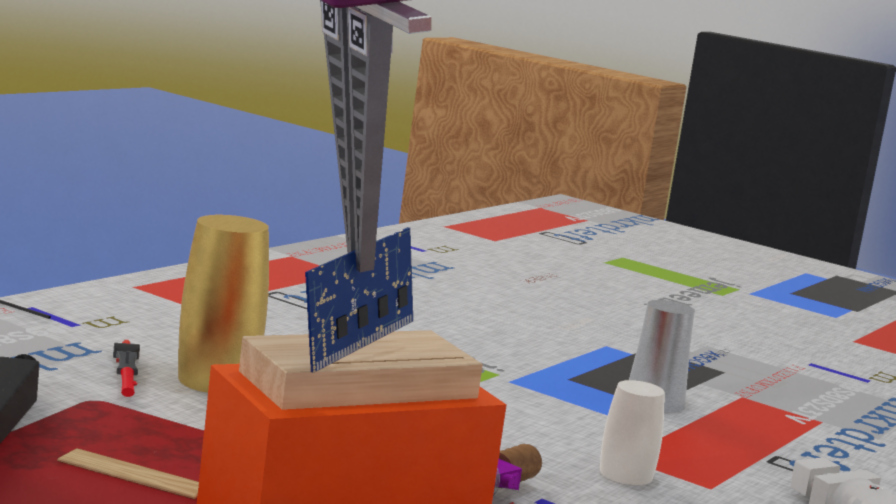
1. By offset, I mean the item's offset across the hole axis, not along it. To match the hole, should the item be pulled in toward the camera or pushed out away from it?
Pushed out
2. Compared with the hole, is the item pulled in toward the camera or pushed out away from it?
Pulled in
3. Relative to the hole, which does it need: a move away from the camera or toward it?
away
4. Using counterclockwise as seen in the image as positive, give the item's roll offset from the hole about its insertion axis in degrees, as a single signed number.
25
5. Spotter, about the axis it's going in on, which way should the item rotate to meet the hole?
Clockwise
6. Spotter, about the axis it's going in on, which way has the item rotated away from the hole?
Counterclockwise
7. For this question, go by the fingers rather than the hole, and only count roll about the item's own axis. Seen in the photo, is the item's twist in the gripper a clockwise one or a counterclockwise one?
It's a counterclockwise twist.
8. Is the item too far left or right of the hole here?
left
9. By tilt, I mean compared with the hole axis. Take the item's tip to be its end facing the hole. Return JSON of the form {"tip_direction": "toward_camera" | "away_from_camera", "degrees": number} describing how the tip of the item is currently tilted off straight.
{"tip_direction": "away_from_camera", "degrees": 5}
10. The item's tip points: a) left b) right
b
